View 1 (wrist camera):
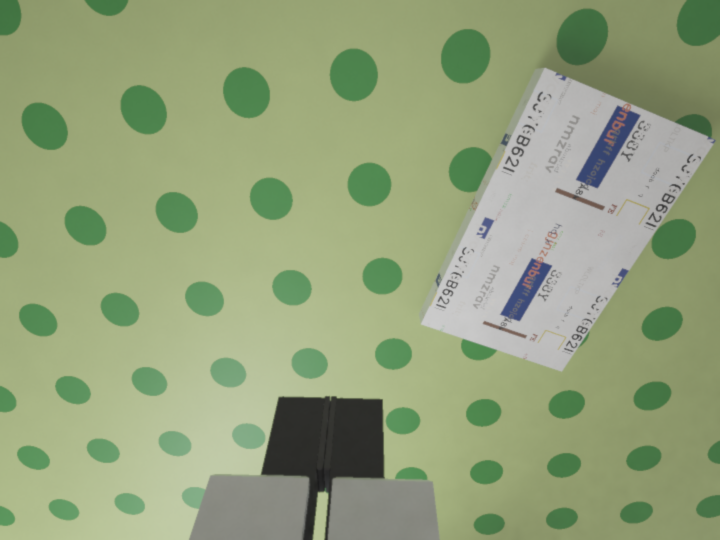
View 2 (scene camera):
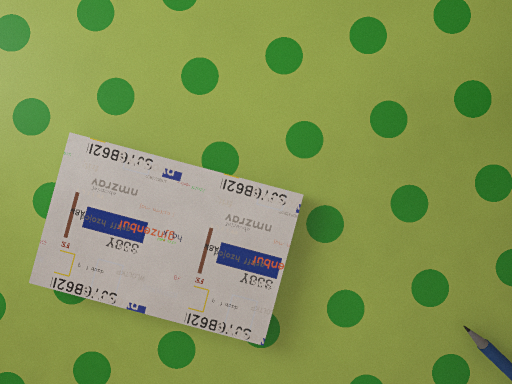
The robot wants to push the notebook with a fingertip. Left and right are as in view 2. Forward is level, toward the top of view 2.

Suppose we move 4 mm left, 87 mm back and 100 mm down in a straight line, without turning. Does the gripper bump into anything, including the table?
No
